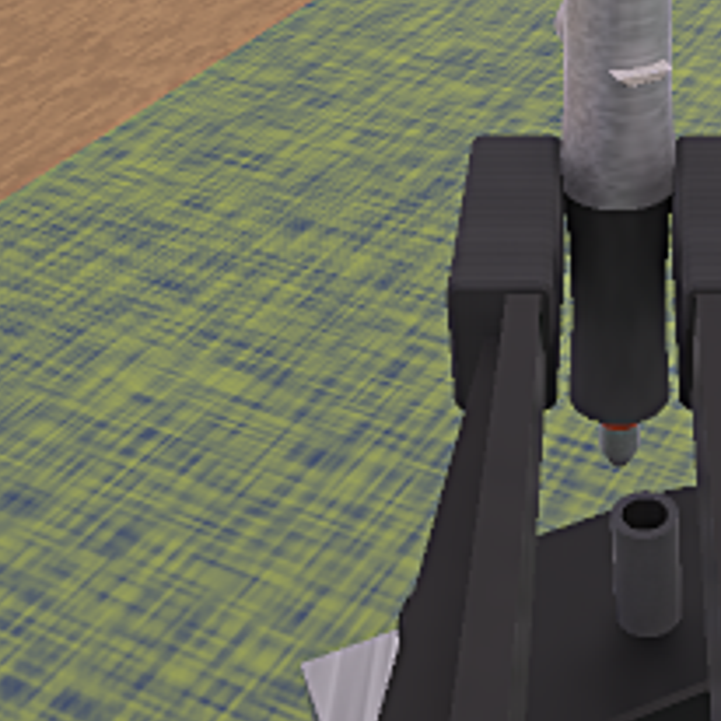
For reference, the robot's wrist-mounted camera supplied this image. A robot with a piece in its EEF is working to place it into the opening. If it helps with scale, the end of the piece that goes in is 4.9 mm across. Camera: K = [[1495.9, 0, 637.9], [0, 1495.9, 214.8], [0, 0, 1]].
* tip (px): [619, 461]
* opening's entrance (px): [644, 514]
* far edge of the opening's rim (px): [643, 498]
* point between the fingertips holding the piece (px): [618, 193]
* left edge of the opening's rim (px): [621, 515]
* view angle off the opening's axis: 46°
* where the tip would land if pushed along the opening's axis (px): [621, 501]
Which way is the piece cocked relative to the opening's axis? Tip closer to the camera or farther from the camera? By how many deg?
0°
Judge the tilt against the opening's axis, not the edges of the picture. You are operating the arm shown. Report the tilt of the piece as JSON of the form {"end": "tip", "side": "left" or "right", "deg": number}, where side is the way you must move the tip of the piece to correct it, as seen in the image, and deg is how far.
{"end": "tip", "side": "right", "deg": 2}
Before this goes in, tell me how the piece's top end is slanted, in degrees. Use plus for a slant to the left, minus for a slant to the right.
-2°
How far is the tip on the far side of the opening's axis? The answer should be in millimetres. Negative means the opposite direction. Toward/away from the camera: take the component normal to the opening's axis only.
2.4
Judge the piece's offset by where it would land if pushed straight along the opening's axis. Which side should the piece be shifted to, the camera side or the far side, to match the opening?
The camera side, 2.4 mm.
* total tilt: 2°
